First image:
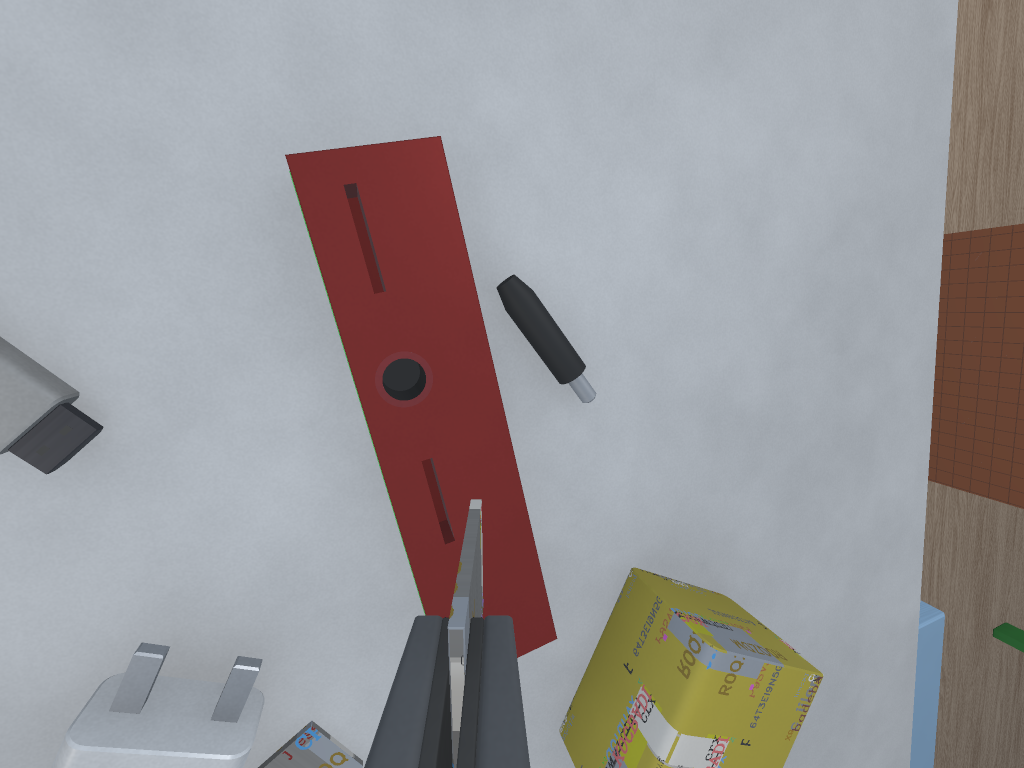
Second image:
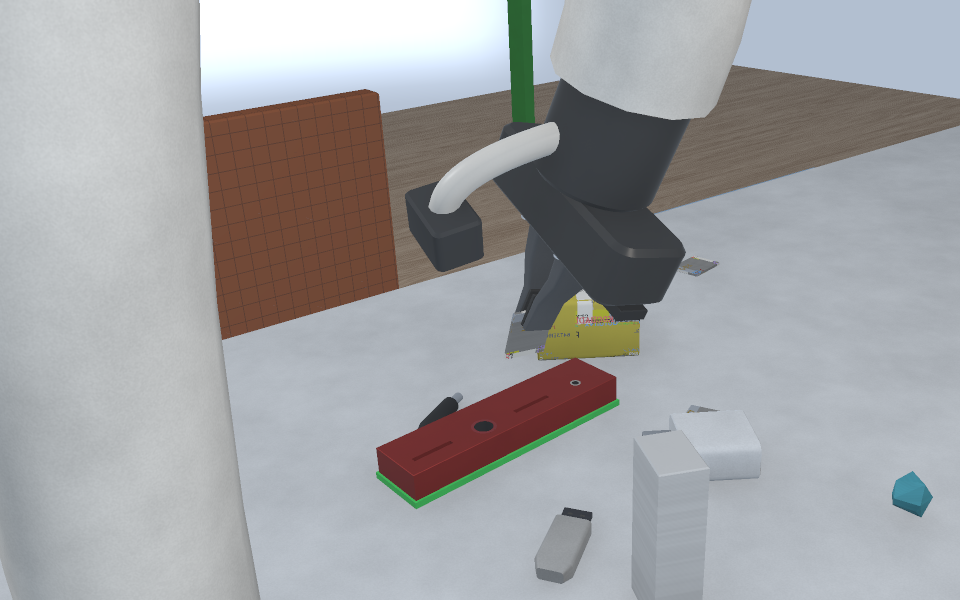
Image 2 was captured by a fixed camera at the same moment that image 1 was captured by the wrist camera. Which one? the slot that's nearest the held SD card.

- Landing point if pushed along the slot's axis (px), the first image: (450, 493)
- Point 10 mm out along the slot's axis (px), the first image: (445, 519)
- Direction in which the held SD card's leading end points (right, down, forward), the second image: [-0.14, 0.76, 0.63]
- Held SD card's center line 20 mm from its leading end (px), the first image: (467, 633)
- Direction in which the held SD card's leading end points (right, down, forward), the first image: [0.00, -0.21, 0.98]
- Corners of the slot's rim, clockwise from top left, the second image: (512, 410), (545, 395), (549, 396), (516, 412)
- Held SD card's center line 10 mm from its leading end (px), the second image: (526, 340)
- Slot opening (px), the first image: (438, 502)
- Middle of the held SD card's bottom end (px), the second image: (523, 354)

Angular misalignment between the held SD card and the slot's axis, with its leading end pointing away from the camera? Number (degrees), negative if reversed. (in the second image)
+15

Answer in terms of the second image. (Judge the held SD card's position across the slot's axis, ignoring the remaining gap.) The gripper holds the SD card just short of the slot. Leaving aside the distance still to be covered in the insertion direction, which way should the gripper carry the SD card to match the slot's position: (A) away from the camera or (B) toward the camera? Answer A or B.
B

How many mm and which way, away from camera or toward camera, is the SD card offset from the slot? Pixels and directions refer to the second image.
1.9 mm away from the camera.
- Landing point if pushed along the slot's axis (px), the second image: (525, 402)
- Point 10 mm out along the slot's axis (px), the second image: (530, 388)

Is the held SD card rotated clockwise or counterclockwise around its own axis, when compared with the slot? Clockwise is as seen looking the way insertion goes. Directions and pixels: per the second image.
Clockwise

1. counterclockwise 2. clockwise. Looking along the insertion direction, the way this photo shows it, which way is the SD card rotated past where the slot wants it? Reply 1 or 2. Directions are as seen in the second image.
2
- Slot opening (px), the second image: (531, 403)

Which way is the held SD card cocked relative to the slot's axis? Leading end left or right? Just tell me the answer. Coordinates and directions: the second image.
Left

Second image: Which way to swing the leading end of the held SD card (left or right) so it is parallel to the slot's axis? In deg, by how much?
12° right
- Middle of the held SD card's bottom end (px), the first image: (477, 553)

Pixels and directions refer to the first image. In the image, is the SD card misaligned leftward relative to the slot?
No

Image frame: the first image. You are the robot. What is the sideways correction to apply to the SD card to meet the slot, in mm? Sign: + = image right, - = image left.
-3.5 mm
